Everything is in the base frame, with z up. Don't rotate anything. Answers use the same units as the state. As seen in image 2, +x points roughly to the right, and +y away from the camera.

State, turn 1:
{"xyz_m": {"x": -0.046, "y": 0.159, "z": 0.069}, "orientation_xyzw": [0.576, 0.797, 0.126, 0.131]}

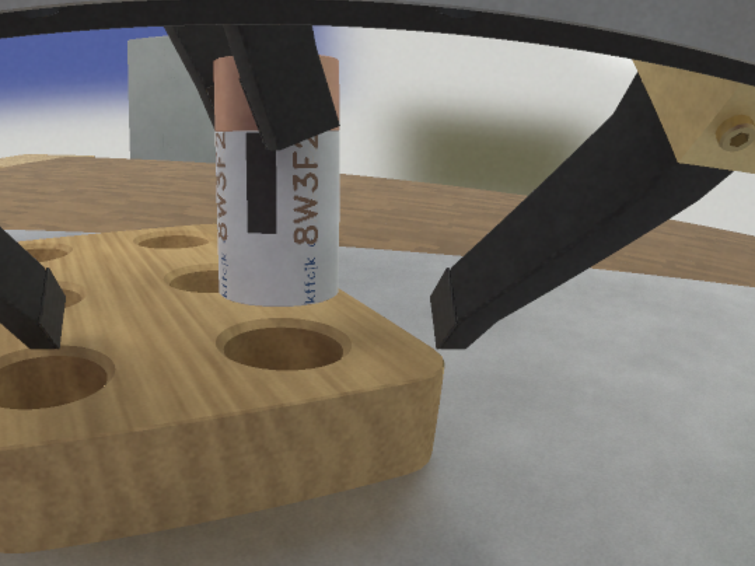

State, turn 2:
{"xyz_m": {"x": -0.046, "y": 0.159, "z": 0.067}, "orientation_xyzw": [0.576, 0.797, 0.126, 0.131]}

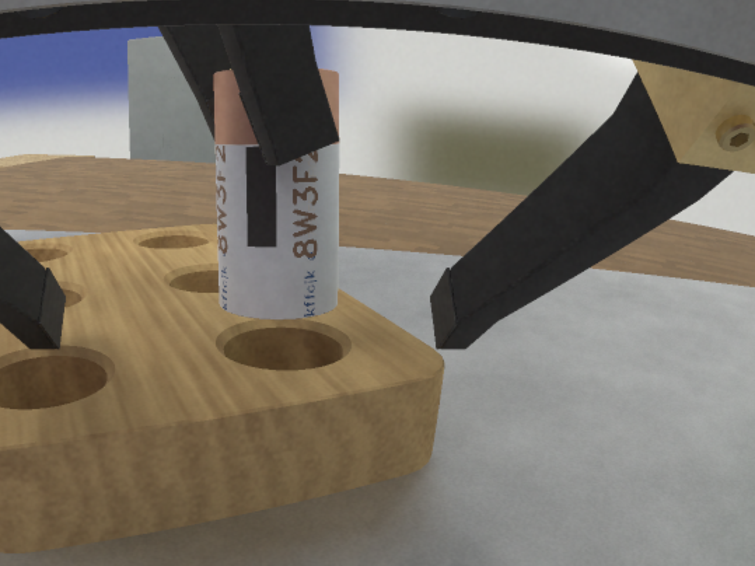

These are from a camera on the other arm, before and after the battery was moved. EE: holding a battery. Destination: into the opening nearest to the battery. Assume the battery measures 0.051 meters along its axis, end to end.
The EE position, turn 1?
{"x": -0.046, "y": 0.159, "z": 0.069}
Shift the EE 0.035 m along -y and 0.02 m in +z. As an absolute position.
{"x": -0.046, "y": 0.124, "z": 0.087}
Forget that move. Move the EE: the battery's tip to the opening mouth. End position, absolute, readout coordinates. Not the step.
{"x": -0.045, "y": 0.161, "z": 0.057}
